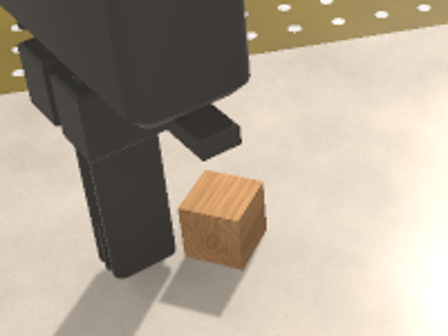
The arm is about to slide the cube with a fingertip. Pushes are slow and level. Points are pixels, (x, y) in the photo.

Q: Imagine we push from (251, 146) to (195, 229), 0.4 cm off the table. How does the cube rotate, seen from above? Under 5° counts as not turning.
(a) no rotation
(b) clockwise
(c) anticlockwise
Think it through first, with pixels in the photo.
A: In the photo, it goes mostly down.
The center of mass is at (223, 219). Projected to the push's height, it's at (225, 233).
The push's line passes left of the center of mass.
Pushing down, left of the center of mass, turns it counterclockwise.
Answer: c
